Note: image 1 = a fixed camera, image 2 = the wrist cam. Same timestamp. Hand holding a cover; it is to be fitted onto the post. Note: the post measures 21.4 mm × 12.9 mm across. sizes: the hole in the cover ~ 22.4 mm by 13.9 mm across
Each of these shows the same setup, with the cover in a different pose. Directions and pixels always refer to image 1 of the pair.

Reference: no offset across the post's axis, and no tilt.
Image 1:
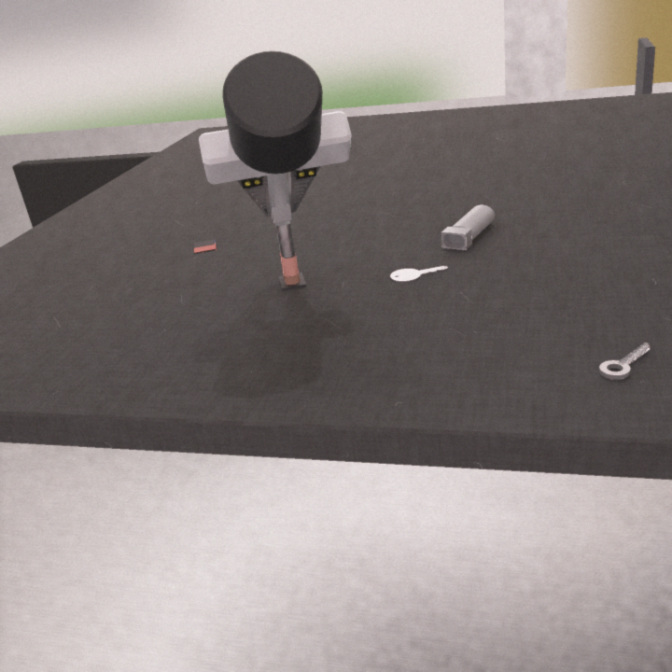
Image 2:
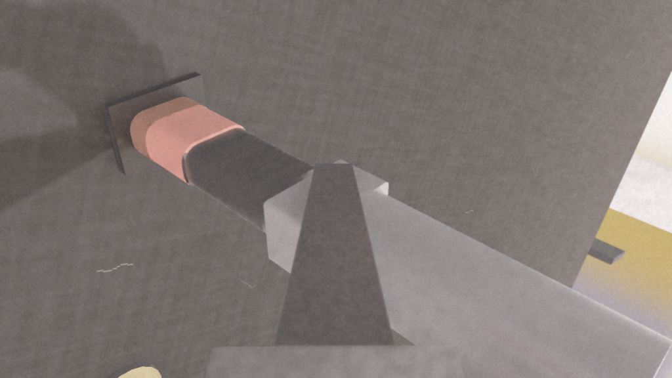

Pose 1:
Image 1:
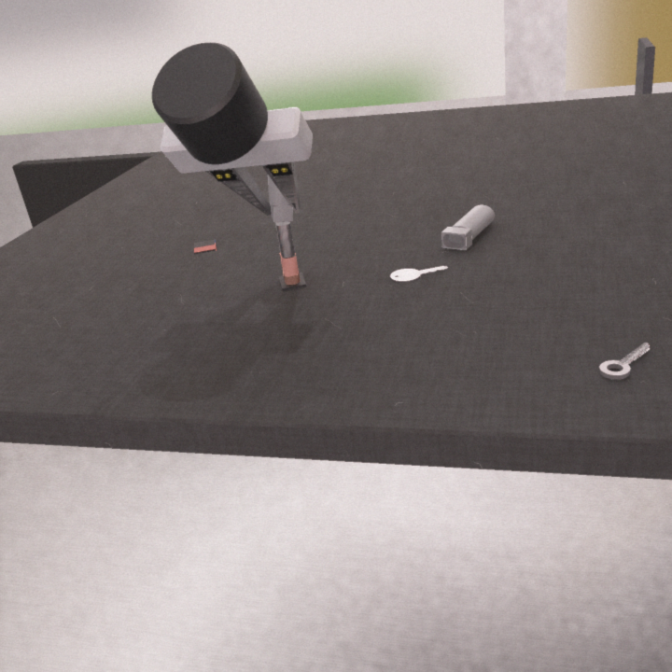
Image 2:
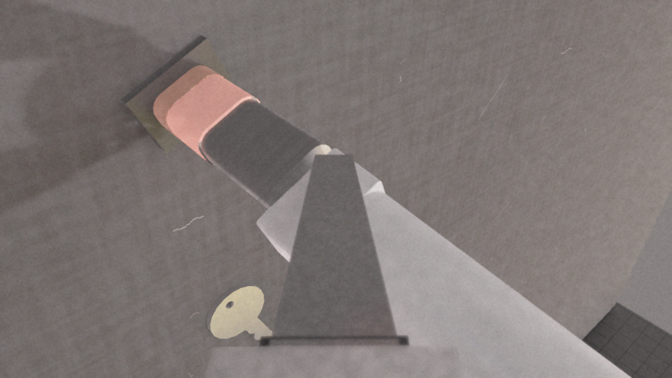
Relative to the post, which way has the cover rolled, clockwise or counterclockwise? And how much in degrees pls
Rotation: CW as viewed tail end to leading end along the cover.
counterclockwise, 2°
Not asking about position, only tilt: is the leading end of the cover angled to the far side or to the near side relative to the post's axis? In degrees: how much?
far side, 1°
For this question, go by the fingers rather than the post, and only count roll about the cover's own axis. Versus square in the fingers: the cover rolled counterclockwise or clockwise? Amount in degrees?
counterclockwise, 26°

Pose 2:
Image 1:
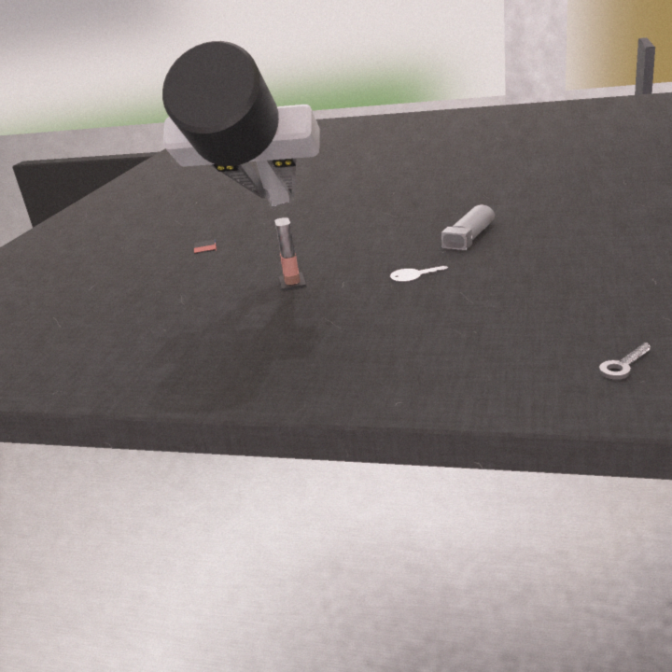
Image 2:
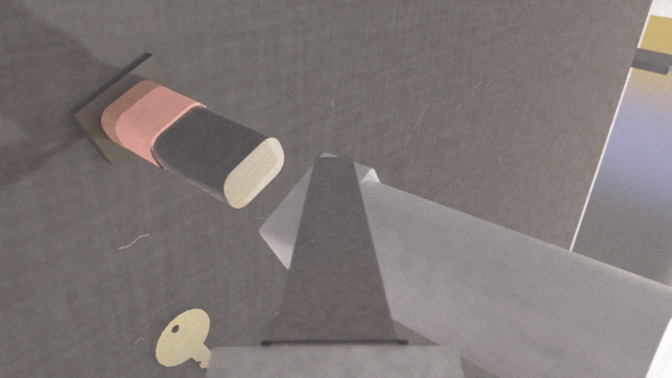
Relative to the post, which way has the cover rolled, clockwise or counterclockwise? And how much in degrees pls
counterclockwise, 4°
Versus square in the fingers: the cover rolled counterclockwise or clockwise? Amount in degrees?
counterclockwise, 23°
